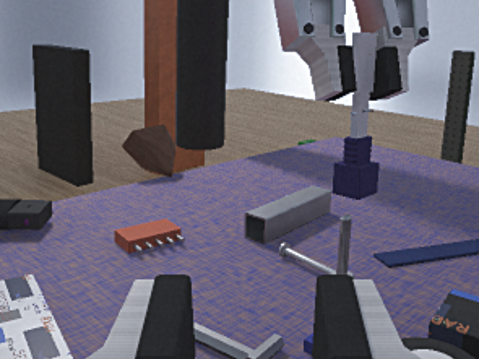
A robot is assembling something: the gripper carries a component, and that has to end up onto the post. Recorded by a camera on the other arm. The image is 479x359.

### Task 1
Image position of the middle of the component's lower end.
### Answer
(354, 193)

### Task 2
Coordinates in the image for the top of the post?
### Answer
(346, 216)

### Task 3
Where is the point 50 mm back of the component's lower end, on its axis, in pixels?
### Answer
(361, 90)

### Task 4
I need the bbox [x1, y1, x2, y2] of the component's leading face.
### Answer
[331, 186, 378, 200]

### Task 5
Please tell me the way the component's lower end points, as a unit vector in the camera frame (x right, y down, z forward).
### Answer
[-0.03, 0.99, 0.17]

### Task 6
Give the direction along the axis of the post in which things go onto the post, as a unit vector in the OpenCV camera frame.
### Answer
[-0.04, 0.98, 0.21]

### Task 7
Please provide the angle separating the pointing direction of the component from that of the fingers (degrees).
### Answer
19°

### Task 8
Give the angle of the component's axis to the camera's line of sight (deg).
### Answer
74°

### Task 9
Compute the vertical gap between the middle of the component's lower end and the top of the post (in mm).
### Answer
8 mm

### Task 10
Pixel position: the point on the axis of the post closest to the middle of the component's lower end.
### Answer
(347, 199)

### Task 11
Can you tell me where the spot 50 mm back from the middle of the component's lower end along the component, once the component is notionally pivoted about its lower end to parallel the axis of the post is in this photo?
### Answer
(362, 91)

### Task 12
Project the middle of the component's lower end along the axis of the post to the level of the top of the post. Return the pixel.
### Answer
(353, 208)

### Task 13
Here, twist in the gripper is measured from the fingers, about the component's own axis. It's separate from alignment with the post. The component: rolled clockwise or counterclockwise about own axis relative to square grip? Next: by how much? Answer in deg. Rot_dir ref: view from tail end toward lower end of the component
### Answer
counterclockwise, 29°

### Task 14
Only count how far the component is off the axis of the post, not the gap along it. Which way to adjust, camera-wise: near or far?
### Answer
Near.

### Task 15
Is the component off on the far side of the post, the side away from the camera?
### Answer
Yes

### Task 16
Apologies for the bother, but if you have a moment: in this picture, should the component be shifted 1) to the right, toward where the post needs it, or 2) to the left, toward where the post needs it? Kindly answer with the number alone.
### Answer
2

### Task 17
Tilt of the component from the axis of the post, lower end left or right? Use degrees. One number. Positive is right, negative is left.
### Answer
+1
